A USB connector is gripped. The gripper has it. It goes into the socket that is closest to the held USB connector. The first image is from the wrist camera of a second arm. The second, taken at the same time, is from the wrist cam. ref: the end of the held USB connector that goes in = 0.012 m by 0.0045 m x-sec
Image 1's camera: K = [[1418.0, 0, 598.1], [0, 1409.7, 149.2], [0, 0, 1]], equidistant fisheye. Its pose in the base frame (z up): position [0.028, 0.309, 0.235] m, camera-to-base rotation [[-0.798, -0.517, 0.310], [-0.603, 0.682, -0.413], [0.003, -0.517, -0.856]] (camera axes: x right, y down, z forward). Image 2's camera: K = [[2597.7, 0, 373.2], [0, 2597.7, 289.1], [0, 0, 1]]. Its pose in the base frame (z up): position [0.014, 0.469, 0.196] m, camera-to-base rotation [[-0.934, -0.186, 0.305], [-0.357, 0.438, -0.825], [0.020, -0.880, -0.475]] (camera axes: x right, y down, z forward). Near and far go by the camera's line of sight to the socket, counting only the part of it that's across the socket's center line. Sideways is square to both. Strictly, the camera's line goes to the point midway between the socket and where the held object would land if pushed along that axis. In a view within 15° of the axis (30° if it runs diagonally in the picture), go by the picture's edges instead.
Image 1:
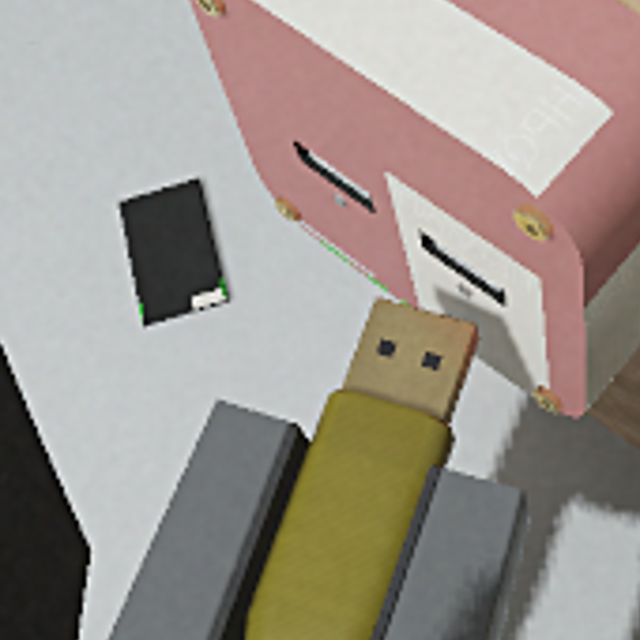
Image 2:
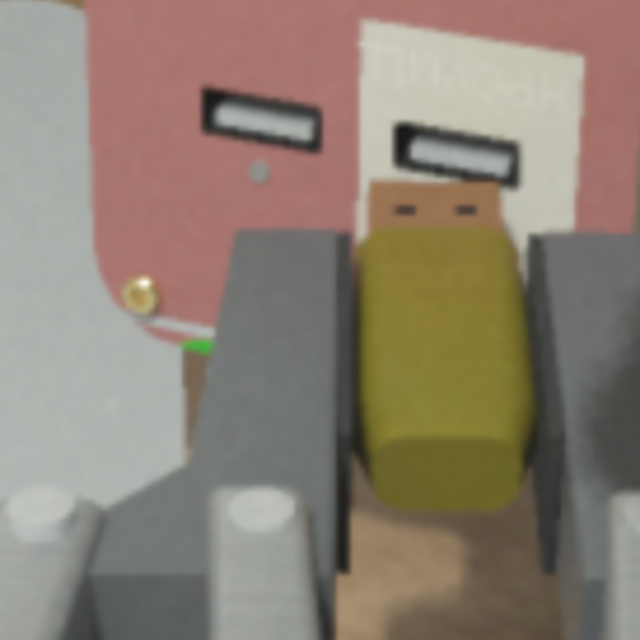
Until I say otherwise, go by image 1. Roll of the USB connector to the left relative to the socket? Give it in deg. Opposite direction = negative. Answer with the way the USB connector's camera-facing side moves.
0
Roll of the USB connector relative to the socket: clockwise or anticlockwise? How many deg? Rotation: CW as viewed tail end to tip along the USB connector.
0 degrees
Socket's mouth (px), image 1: [462, 268]
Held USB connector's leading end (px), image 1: [428, 316]
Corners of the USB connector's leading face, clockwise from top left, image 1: [375, 295], [477, 323], [480, 338], [381, 310]
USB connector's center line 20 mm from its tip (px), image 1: [369, 479]
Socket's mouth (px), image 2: [456, 155]
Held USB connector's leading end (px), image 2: [433, 201]
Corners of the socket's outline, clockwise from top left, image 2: [393, 119], [522, 142], [519, 191], [392, 168]
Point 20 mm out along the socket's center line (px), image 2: [380, 246]
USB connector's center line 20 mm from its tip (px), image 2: [438, 313]
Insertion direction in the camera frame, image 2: [0.36, -0.44, 0.83]
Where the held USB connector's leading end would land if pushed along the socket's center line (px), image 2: [456, 173]
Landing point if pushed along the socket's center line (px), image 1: [464, 276]
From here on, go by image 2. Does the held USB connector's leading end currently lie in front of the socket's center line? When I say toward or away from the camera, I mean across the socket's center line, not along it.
No
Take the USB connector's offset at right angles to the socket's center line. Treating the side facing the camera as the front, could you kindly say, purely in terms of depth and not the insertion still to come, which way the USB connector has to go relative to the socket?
Toward the front
